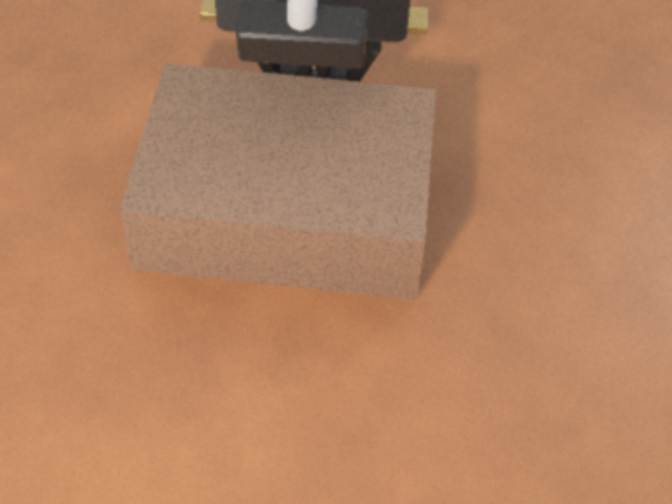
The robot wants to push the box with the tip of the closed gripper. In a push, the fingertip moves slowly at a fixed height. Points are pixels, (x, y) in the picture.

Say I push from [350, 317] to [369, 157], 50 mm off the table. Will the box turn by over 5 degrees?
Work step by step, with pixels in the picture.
In the picture, it goes mostly up.
The center of mass is at [286, 177]. Projected to the push's height, it's at [286, 153].
The push's line passes right of the center of mass.
Pushing up, right of the center of mass, turns it counterclockwise.
Answer: Yes
